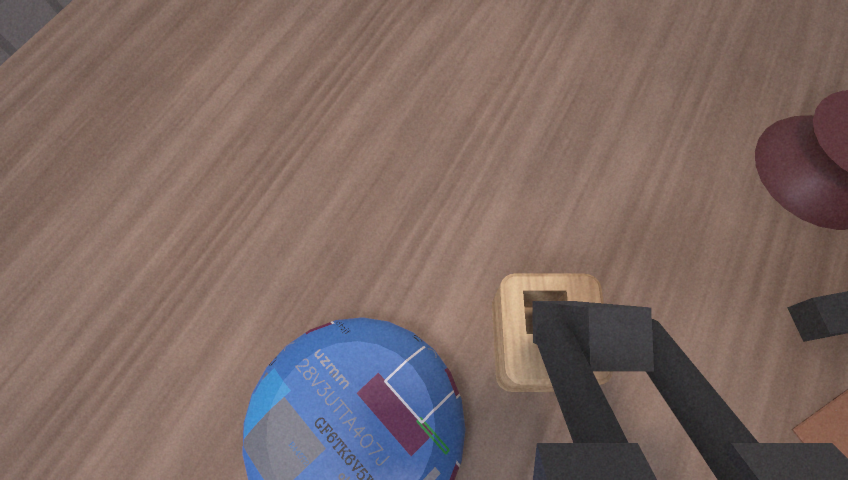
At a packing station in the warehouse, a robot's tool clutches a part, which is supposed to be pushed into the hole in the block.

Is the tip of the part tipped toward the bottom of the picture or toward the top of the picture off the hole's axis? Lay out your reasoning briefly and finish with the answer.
Tip at (553,321)
50 mm back along its center line: (594,332)
If it were straight, that would be at (591,285)
The difference has a component of 45.4 px toward the bottom of the picture
At about 3.1 px/mm, that's 45.4 / 3.1 = 14.6 mm
Its tail end leans asin(14.6 / 50) = 17° that way, so its tip points toward the top of the picture
Final answer: Up
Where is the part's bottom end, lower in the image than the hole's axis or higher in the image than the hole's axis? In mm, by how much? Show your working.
Tip at (553,321), hole at (546,312)
Gap along the axis ≈ 4.9 mm
Pushed straight in, it lands at (550,324)
Its miss has a component of 12.6 px toward the bottom of the picture
Scale that way ≈ 2.32 px/mm
Offset = 12.6 / 2.32 = 5.4 mm
Final answer: Lower, 5.4 mm
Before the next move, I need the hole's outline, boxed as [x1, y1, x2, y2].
[522, 290, 571, 334]
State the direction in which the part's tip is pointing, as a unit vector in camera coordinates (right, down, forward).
[0.00, 0.10, 1.00]
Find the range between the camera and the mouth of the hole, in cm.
22.2 cm
